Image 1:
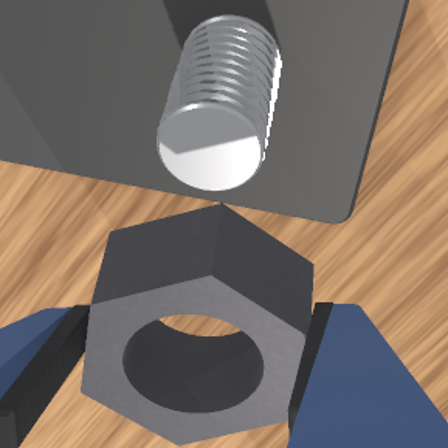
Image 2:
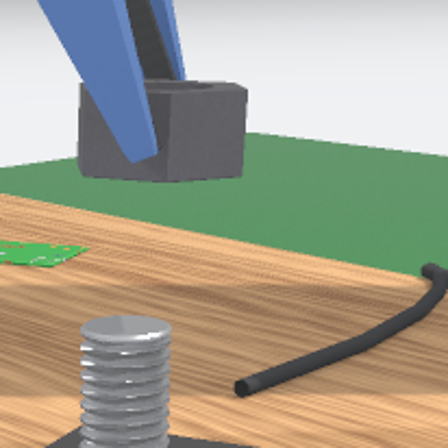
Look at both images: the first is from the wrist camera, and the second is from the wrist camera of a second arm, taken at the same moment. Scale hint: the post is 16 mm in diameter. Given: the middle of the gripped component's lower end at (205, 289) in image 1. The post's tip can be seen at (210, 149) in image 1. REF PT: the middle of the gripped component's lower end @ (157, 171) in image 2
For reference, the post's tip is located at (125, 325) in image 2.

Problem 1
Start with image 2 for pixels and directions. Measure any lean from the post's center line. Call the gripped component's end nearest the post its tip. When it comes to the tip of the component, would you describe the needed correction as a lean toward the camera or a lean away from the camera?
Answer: Away
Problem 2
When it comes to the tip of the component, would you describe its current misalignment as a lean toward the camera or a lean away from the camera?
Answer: Toward
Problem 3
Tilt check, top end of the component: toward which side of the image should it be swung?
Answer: Left
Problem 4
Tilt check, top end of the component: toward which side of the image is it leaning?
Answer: Right
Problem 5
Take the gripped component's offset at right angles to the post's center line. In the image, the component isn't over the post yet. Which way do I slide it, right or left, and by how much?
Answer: Left, 4.7 mm
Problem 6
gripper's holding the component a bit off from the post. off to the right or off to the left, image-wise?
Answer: to the right
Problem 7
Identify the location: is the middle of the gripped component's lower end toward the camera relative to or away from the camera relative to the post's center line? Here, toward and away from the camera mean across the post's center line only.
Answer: Away
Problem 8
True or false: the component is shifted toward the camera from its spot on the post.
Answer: False
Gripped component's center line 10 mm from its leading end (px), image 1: (197, 344)
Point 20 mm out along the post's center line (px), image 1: (188, 236)
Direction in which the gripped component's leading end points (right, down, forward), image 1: [-0.04, -0.60, 0.80]
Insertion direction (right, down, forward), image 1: [-0.01, -0.58, 0.81]
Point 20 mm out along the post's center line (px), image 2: (127, 207)
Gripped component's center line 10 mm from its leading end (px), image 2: (160, 108)
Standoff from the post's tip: 25.6 mm
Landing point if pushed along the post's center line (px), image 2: (153, 322)
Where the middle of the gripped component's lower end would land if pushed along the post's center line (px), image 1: (230, 174)
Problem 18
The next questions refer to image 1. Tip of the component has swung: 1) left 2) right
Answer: 1
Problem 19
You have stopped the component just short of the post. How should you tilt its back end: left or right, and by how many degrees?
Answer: Left, 2.2°
